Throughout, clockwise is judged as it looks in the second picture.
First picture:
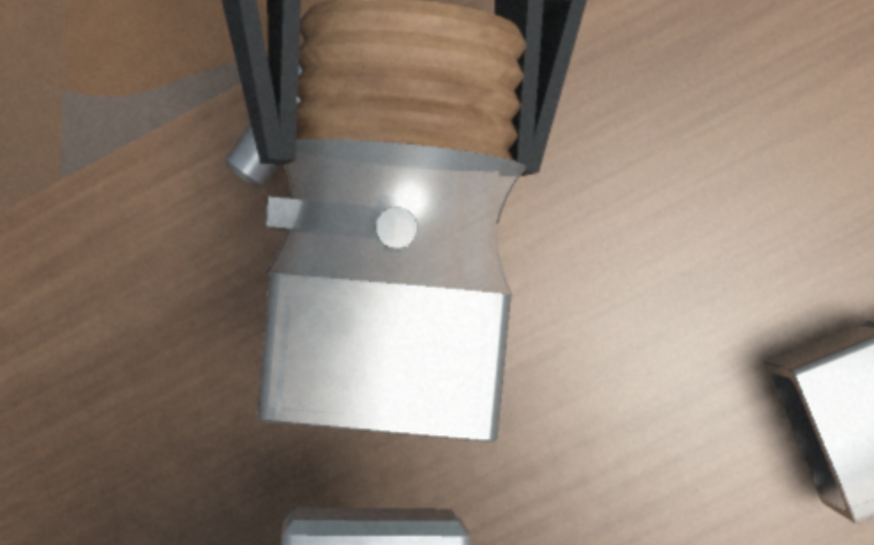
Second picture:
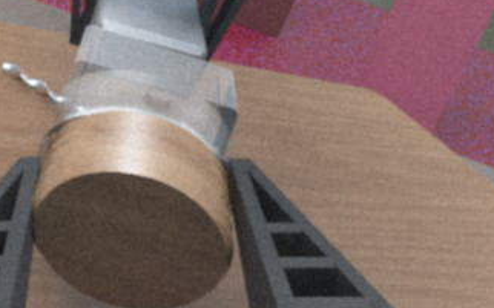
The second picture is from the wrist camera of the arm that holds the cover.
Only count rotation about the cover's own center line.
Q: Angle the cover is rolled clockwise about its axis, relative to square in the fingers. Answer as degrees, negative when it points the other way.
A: 17
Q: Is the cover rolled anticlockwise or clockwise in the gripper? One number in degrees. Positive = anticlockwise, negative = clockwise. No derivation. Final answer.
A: -17
